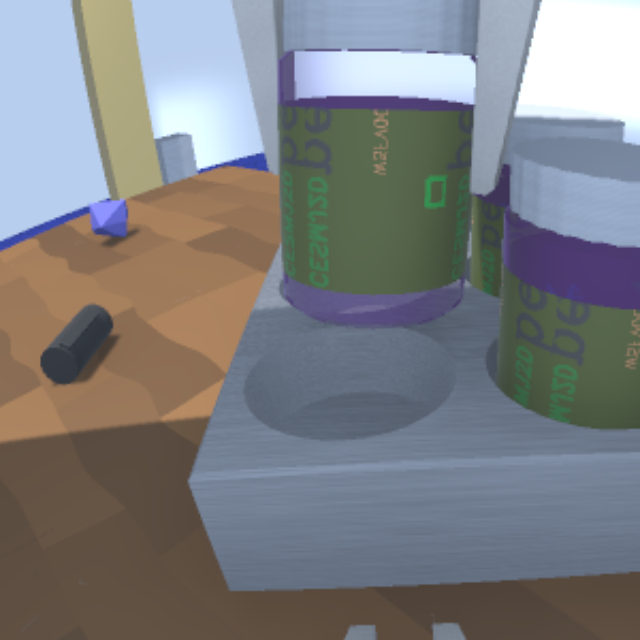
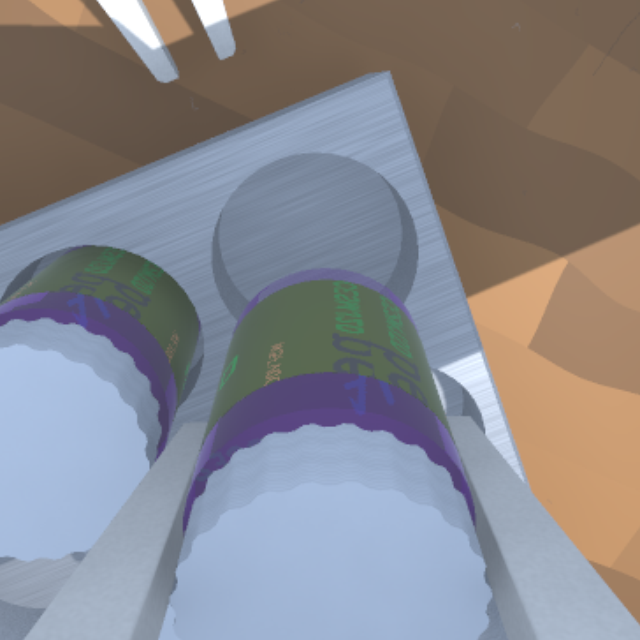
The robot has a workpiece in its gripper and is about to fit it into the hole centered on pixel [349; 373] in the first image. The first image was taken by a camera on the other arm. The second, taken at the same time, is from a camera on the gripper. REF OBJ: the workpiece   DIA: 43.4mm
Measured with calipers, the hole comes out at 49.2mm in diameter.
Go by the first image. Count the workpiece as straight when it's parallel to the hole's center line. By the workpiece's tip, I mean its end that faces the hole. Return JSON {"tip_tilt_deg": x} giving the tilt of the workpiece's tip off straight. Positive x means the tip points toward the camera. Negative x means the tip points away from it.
{"tip_tilt_deg": 2}

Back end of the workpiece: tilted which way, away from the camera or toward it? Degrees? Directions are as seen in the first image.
Away from the camera, 2°

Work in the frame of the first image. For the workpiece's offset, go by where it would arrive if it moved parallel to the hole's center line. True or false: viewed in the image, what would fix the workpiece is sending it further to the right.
False

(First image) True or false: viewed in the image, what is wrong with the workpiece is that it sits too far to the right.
True

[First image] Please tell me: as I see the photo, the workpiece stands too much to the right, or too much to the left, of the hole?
Too much to the right

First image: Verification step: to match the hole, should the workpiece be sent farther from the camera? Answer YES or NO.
NO

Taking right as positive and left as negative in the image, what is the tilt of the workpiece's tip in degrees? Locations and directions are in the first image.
-5°
